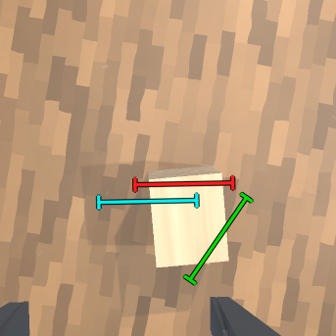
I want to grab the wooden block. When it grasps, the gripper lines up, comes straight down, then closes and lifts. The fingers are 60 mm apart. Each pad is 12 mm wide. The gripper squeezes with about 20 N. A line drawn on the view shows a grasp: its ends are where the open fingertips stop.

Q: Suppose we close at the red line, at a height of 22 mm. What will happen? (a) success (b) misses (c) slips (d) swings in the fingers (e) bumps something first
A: a
